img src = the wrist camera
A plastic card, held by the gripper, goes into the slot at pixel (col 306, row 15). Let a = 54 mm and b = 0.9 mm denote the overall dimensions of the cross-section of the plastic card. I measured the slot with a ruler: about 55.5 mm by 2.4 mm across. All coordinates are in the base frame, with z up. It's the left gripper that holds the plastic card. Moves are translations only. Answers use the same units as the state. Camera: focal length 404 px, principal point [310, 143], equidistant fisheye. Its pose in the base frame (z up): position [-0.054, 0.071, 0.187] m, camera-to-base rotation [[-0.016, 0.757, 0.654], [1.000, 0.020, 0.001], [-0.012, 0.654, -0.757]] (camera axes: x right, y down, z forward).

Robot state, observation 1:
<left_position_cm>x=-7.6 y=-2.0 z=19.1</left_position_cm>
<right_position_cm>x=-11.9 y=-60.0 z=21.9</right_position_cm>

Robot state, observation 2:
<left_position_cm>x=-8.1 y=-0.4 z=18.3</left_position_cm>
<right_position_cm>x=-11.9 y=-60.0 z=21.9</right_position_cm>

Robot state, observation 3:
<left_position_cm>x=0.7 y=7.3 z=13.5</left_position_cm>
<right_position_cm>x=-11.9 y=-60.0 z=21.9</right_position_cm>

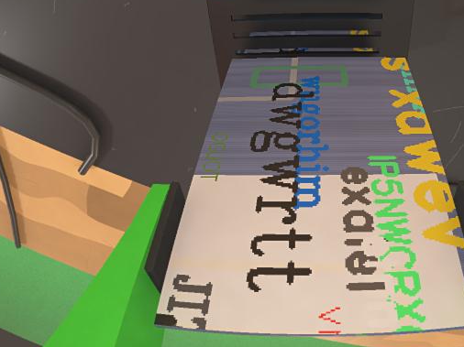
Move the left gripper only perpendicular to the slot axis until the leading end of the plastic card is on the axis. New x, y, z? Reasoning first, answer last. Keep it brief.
Now at x=0.7 y=7.3 z=13.5
Move by x=-0.3 y=-0.4 z=0.0
x: 0.7 - 0.3 = 0.4
y: 7.3 - 0.4 = 6.9
z: 13.5 + 0.0 = 13.5
=> x=0.4 y=6.9 z=13.5
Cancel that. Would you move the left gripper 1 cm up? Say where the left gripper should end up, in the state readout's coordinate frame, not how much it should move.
x=0.7 y=7.3 z=14.5
